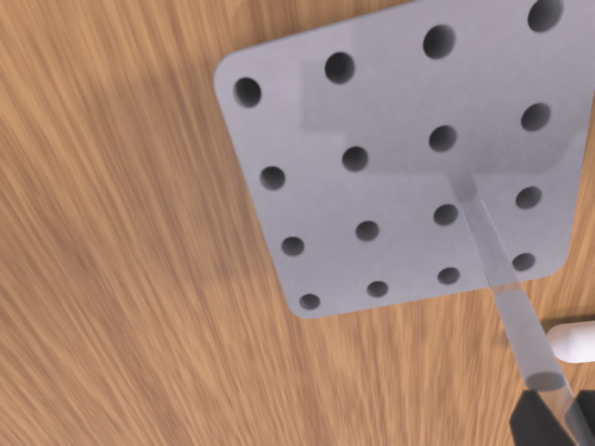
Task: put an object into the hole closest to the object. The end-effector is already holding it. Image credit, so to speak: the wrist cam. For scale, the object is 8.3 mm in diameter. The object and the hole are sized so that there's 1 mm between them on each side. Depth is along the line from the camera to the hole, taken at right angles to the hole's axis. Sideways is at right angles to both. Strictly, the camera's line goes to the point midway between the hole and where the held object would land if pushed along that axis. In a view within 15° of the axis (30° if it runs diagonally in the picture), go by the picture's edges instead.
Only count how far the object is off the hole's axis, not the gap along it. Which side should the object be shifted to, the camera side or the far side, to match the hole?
The far side, 1 mm.

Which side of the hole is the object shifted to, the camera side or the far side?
The camera side, 1 mm.

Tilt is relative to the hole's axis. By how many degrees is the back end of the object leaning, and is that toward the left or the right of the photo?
12°, toward the left.

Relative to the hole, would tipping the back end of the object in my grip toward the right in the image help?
Yes

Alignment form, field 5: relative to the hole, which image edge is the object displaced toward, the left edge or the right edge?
Right edge
